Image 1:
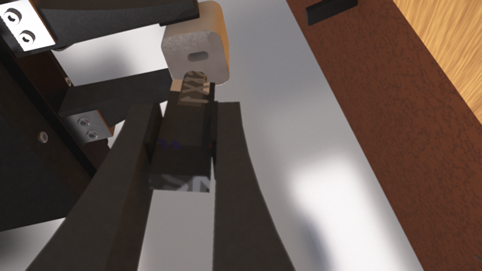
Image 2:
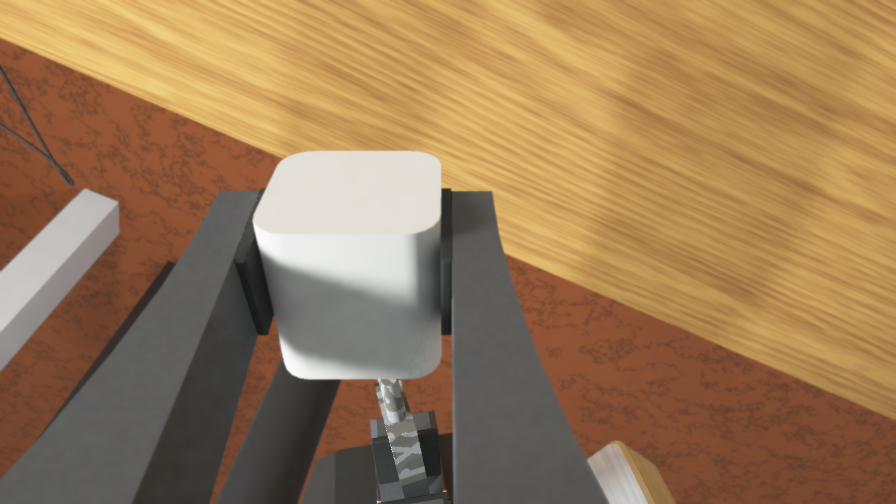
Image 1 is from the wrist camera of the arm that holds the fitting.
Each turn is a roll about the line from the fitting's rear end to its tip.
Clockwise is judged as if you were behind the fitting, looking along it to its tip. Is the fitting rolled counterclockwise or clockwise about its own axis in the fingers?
clockwise
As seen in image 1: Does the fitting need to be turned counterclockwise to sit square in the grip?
yes
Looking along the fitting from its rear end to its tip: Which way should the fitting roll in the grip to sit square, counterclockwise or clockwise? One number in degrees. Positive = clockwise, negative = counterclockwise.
-8
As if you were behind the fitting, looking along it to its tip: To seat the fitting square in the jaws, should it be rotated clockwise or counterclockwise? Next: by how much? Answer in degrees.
counterclockwise, 8°
